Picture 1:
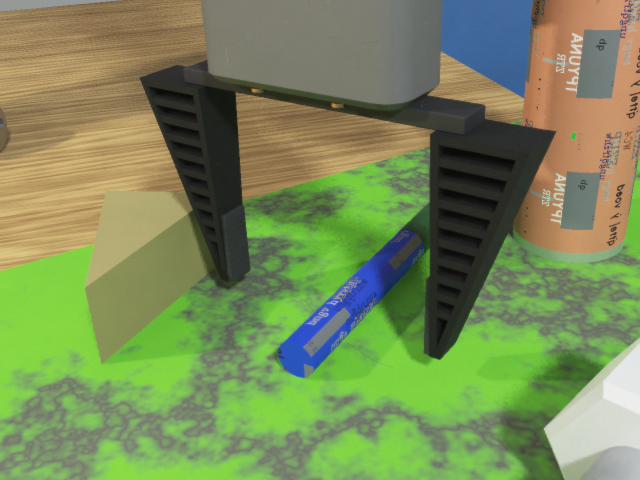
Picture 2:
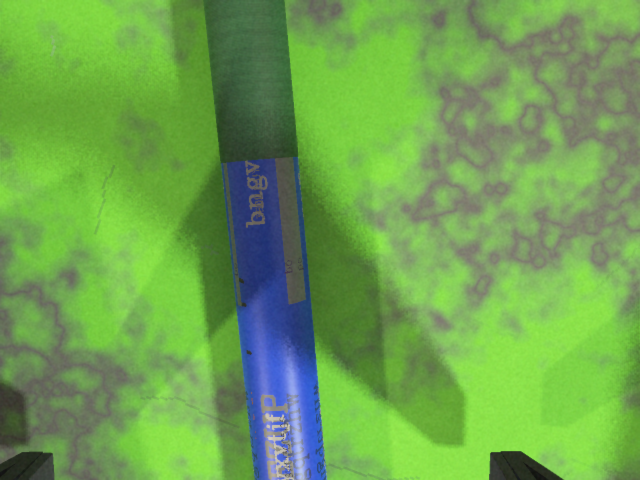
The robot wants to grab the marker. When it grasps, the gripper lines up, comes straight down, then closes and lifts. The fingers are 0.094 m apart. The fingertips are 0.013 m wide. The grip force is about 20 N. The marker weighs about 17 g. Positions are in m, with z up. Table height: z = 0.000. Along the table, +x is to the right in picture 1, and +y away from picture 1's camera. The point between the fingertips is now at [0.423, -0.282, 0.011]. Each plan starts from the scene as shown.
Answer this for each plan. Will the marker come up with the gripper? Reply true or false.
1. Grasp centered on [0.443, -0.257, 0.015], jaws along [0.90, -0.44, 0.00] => false
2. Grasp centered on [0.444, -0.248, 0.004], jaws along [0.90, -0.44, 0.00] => true
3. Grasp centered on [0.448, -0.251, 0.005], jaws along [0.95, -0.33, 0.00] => true
